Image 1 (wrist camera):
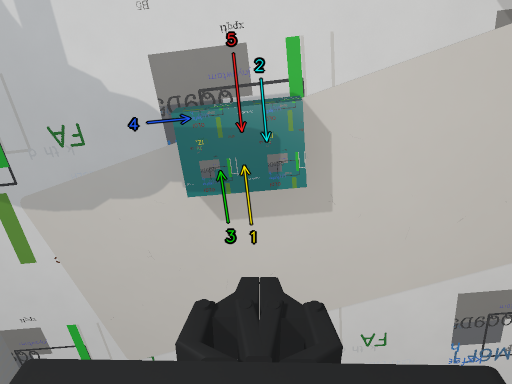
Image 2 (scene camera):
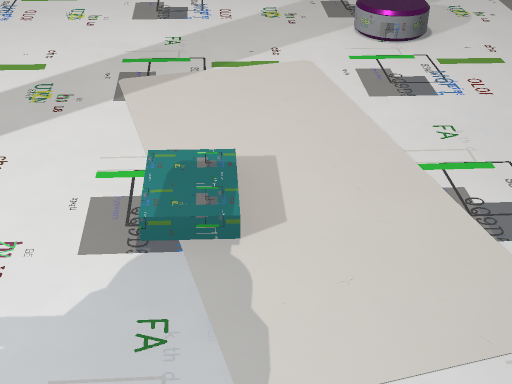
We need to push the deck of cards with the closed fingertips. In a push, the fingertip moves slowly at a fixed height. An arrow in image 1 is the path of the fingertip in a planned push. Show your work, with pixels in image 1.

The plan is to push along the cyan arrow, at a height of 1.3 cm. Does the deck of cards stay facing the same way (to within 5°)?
Center of mass: (242, 147)
Path: (261, 79) to (266, 140)
Looking along the push, its line passes 1.9 cm left of the center of mass.
Pushing on the left turns it clockwise.
Answer: No.
